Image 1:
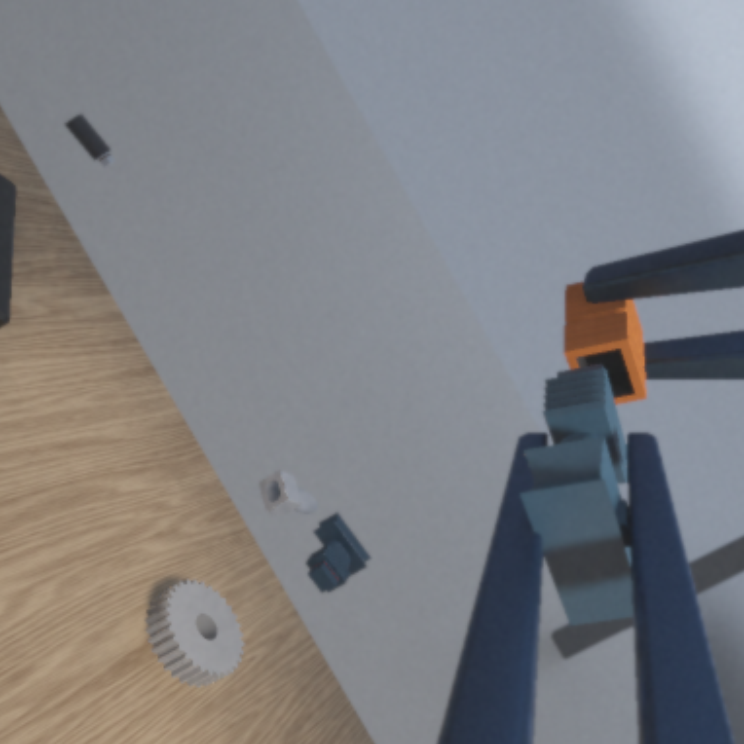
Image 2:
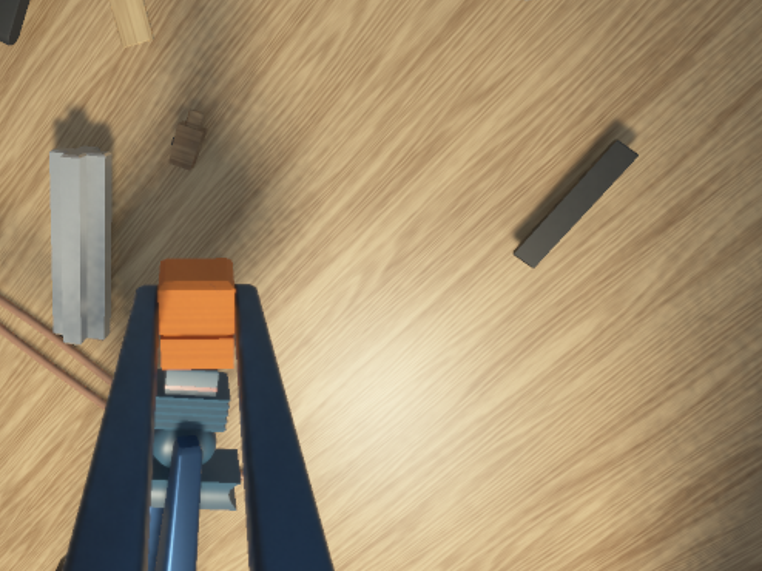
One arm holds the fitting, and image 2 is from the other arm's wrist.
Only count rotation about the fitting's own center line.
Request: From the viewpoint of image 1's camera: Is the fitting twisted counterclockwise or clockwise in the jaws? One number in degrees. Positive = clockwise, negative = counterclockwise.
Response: -13
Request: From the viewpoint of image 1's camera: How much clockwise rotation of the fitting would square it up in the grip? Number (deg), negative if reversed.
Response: 13
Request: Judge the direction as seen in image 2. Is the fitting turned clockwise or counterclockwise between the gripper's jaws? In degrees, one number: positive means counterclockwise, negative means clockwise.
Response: -13
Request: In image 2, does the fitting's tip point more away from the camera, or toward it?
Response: Toward
